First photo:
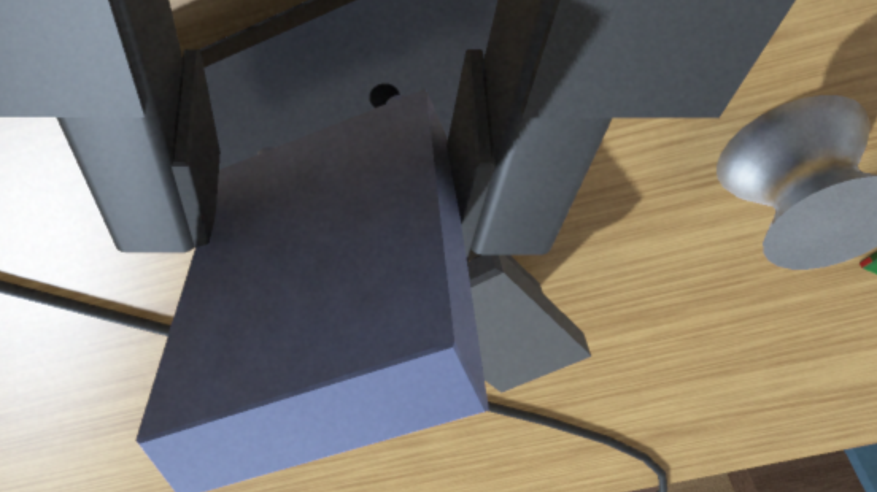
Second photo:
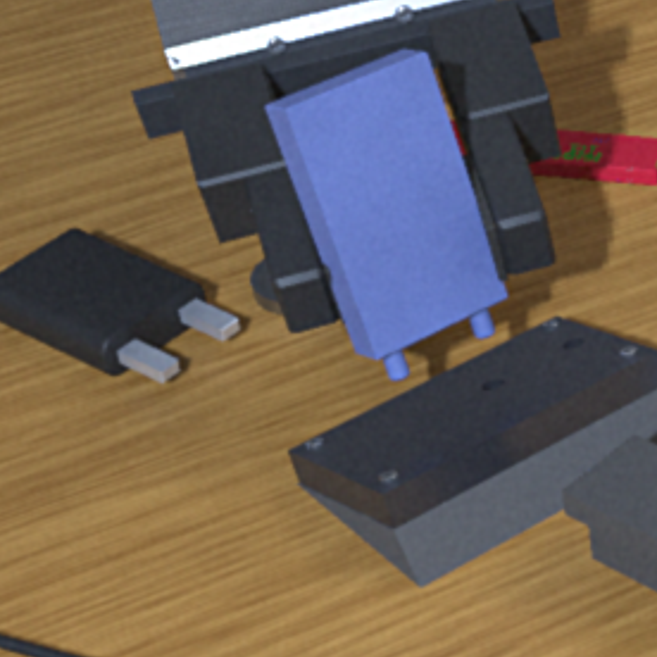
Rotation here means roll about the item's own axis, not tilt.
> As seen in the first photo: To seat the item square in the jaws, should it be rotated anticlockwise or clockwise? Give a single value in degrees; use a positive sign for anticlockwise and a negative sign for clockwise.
-24.8

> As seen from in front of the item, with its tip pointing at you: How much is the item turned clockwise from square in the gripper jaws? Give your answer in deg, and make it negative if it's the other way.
24.8
